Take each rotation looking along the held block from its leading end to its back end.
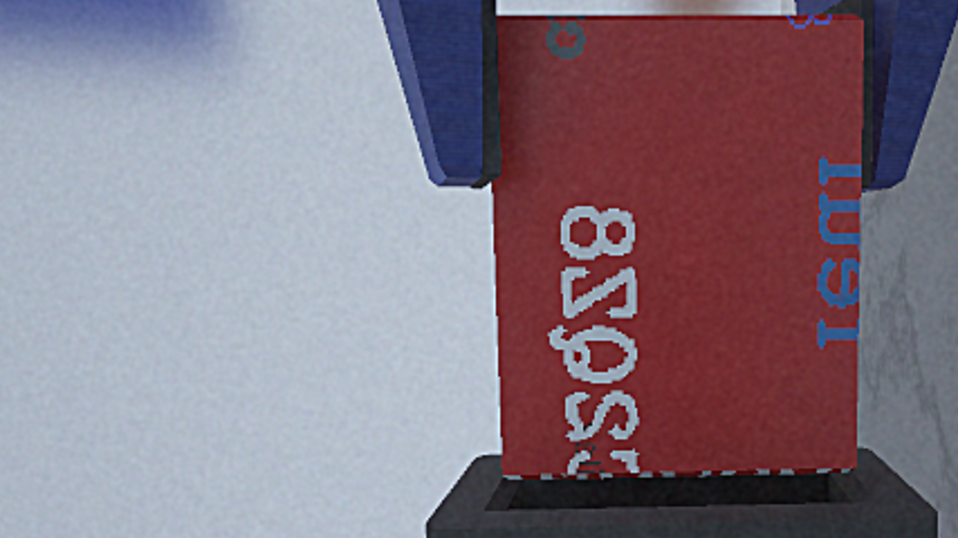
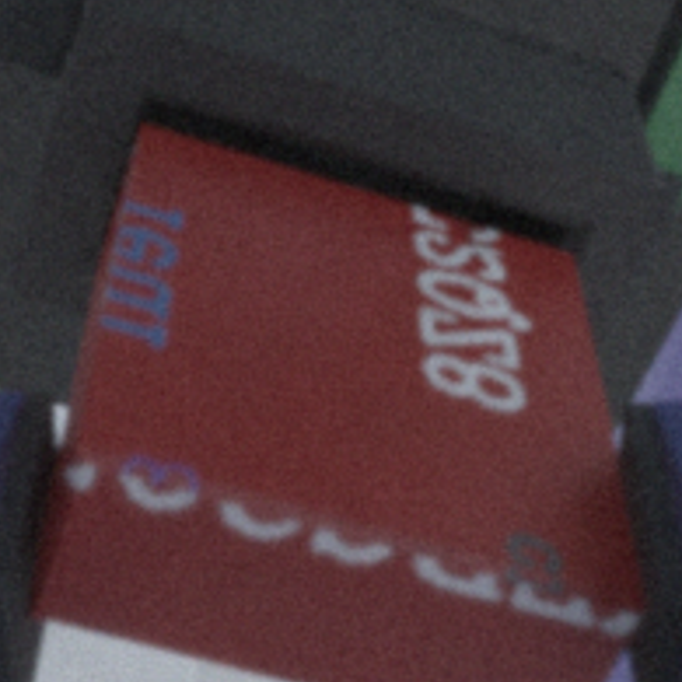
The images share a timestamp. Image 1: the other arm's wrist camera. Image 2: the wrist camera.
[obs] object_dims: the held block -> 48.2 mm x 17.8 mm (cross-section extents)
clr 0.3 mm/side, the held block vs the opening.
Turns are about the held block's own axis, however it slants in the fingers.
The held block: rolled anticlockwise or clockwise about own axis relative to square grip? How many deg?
18.1° anticlockwise
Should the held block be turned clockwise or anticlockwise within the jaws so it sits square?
Clockwise
